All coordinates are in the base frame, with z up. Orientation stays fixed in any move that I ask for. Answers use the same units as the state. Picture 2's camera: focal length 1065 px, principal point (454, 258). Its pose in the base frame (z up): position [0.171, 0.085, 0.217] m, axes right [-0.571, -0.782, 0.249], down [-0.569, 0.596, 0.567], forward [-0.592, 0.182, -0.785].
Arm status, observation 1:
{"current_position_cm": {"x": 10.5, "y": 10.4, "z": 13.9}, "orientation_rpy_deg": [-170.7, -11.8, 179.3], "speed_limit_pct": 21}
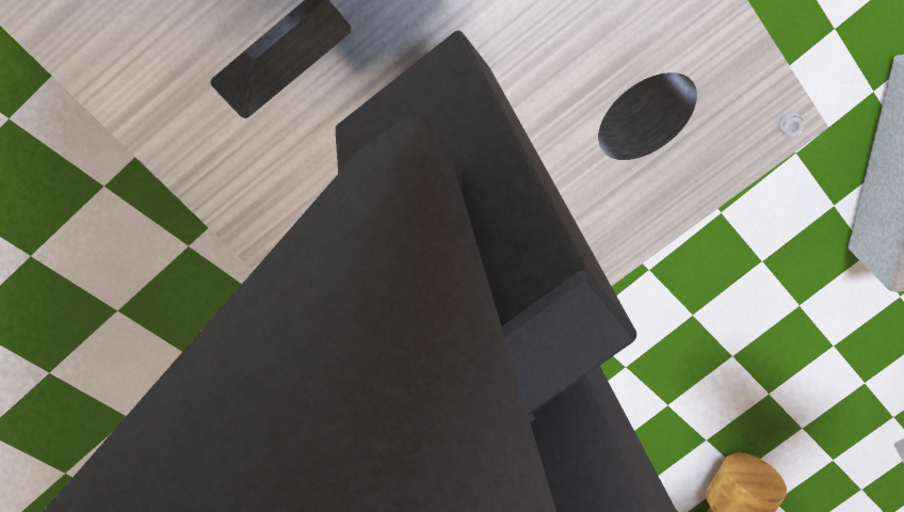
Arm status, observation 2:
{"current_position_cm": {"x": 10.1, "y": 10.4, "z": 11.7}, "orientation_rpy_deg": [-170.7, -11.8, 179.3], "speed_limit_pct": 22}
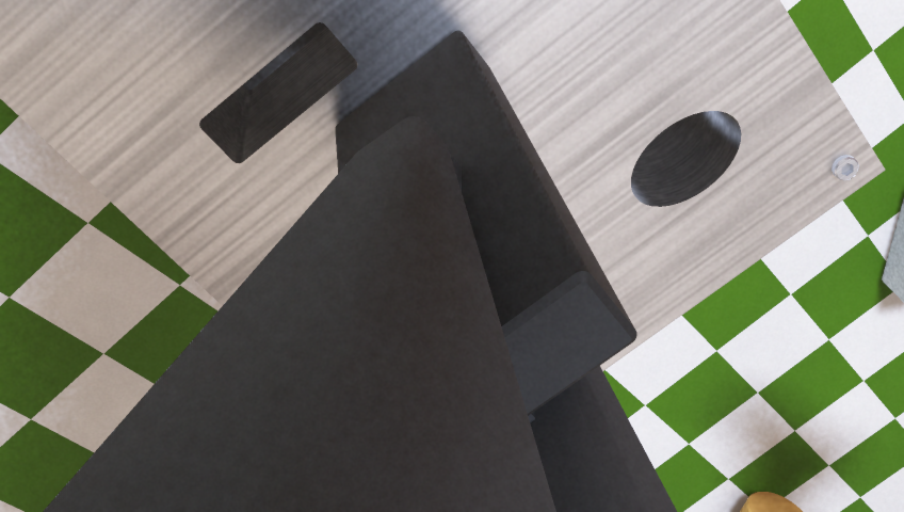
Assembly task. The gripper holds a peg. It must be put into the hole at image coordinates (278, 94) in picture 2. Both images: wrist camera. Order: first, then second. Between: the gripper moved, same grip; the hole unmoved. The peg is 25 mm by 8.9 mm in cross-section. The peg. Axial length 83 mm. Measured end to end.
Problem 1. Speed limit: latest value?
22%
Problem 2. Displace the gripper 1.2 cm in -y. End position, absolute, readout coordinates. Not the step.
{"x": 10.1, "y": 9.2, "z": 11.7}
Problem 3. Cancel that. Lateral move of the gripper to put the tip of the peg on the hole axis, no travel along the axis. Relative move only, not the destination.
{"x": 1.3, "y": 1.6, "z": -0.3}
